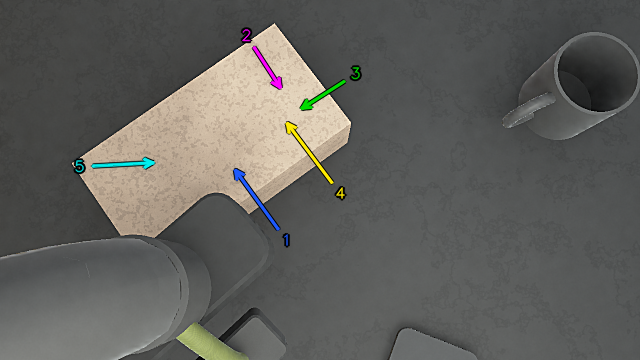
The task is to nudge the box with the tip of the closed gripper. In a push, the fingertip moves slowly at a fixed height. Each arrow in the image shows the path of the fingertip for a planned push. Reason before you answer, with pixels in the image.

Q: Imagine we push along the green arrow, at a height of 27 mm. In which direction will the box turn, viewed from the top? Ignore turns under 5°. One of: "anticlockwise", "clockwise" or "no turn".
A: Center of mass: (219, 152)
Path: (344, 81) to (302, 108)
Looking along the push, its line passes 4 mm left of the center of mass.
That leaves almost no lever to turn it.
Answer: no turn
